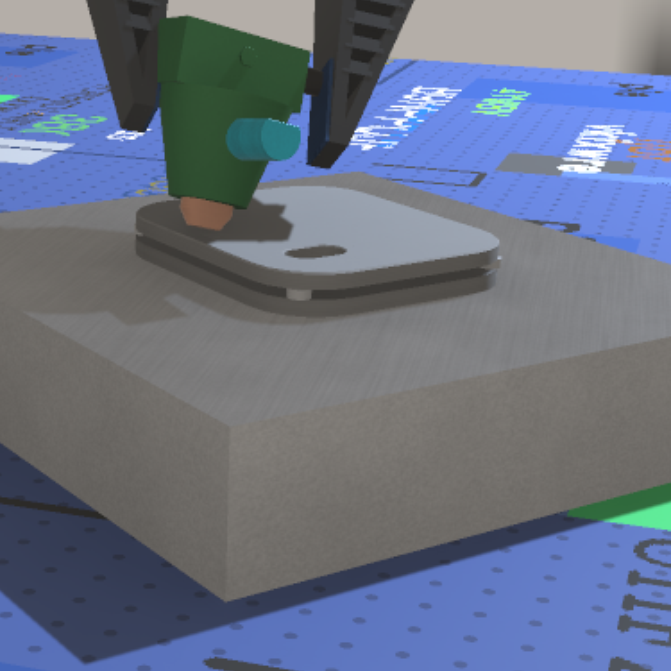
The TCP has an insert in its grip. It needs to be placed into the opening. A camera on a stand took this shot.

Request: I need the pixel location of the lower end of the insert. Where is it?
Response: (203, 227)

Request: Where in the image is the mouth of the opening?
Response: (314, 251)

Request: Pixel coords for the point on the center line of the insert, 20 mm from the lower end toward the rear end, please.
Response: (219, 135)

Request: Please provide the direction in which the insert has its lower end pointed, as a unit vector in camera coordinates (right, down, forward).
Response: [-0.17, 0.99, -0.02]

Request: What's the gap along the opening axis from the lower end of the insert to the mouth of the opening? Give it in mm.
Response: 1.3 mm

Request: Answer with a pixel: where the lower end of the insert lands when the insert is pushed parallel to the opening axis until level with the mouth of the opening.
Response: (203, 233)

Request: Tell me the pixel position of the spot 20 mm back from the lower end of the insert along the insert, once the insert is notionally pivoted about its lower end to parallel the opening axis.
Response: (205, 134)

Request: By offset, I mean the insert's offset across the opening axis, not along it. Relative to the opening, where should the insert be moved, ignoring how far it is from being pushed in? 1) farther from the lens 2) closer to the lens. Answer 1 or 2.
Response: 2

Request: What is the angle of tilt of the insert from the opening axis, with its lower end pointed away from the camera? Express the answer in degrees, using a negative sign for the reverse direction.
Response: -17

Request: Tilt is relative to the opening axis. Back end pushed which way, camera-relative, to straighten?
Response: Toward the camera.

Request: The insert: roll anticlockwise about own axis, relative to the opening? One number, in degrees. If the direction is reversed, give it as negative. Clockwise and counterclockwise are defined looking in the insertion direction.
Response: -1

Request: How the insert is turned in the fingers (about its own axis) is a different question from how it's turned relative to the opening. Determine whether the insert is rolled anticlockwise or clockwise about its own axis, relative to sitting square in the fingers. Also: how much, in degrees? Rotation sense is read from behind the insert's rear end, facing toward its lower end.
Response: 21° anticlockwise

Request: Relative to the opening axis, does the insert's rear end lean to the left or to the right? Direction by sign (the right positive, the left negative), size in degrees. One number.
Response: 8

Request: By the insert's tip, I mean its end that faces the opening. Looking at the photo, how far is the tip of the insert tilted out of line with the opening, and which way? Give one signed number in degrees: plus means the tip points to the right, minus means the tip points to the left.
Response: -8°
